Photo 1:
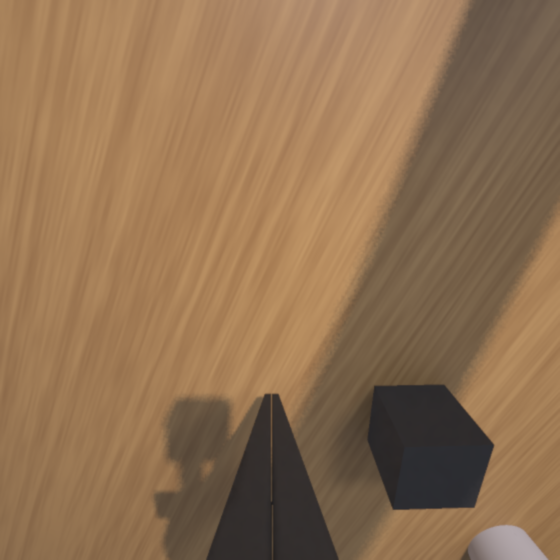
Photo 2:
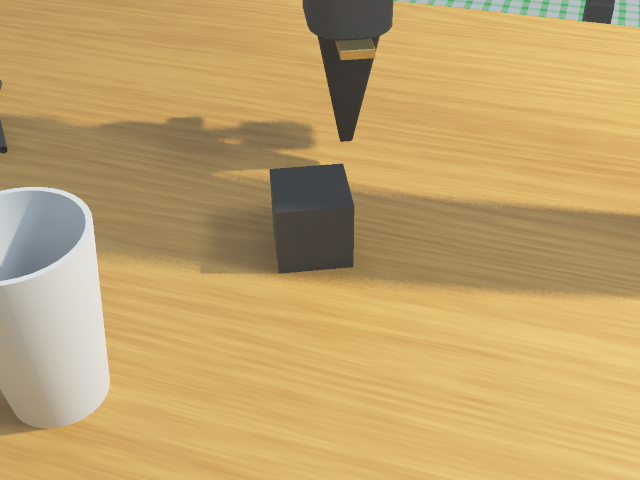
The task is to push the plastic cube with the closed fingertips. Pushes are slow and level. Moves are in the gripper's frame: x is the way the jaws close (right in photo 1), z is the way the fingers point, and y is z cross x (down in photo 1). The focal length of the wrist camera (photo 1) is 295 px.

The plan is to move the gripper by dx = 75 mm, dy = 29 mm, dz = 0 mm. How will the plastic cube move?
It slides along with almost no turn.

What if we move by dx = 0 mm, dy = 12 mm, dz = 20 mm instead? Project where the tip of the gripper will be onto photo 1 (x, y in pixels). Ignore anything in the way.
(271, 391)

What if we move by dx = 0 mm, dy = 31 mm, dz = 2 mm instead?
(271, 438)

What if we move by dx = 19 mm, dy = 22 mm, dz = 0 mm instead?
(304, 428)

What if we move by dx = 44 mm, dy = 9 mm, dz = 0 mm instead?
(349, 410)

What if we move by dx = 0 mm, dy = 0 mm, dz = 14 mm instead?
(271, 382)

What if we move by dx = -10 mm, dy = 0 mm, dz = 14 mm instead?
(255, 381)
